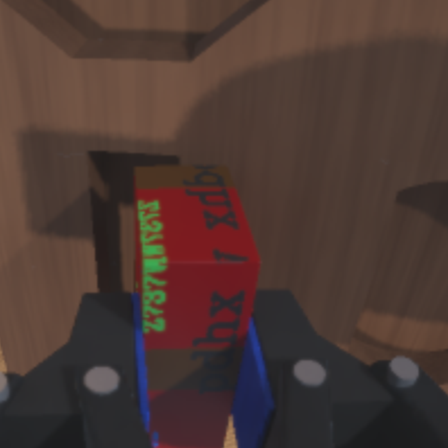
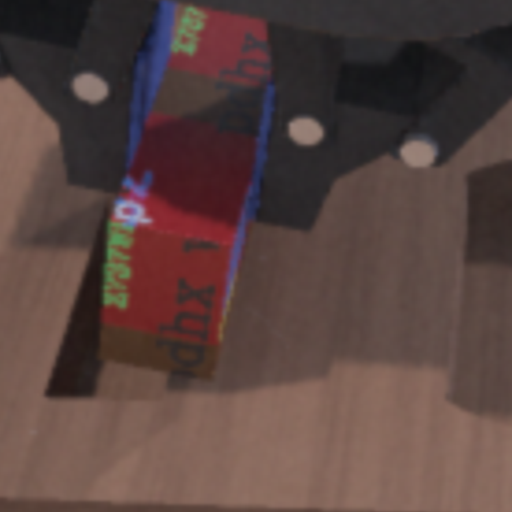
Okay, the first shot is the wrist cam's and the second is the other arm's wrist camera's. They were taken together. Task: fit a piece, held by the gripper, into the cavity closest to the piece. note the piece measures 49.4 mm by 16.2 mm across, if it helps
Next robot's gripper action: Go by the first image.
Swing the piece's rear end 12 degrees left and 3 degrees farther from the camera, pivoting on its leading end. Move the piece 8.4 mm left and 2.4 mm farther from the camera. Then slide it straight in.
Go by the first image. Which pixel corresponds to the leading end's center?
(174,274)
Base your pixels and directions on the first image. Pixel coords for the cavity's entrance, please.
(135,260)
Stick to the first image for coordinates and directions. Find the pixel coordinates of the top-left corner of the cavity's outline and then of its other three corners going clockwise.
(86,150), (180,156), (173,348), (102,339)
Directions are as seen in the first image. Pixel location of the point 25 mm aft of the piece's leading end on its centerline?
(189,369)
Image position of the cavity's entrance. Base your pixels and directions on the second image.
(139,271)
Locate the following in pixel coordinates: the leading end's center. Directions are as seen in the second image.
(192,247)
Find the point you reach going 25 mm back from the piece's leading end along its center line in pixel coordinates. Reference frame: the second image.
(208,125)
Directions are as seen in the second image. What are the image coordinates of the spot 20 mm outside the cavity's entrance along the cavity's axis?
(118,174)
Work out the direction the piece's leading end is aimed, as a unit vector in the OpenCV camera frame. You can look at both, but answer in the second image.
[-0.18, 0.76, 0.62]
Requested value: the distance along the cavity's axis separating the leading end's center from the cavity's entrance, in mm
4.5 mm
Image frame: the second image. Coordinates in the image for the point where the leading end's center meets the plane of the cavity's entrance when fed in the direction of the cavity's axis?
(196,268)
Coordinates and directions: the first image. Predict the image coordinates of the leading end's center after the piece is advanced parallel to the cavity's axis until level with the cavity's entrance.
(177,261)
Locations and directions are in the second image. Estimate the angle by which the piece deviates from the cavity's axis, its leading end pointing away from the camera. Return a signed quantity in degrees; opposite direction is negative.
4
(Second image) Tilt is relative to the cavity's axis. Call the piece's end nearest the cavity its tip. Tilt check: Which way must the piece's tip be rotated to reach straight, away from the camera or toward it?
The tip must be rotated 4° toward the camera.
